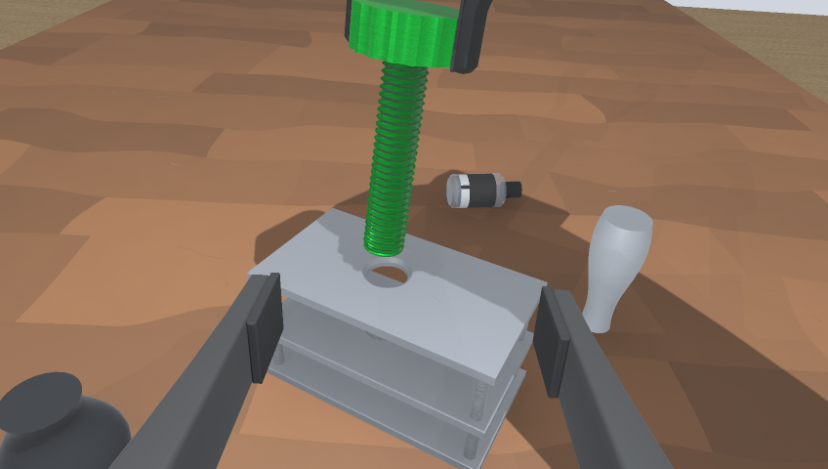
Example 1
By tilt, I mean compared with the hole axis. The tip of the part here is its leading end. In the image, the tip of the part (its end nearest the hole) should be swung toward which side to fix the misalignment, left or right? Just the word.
right
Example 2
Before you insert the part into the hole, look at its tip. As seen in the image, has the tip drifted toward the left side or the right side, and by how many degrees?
The left side, 5 degrees
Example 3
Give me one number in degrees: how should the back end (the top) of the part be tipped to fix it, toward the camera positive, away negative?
+6°
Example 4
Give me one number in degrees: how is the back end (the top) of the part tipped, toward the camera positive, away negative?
-6°
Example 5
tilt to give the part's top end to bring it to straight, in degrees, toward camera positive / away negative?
+6°
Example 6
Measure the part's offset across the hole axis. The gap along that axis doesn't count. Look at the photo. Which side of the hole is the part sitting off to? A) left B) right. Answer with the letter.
A
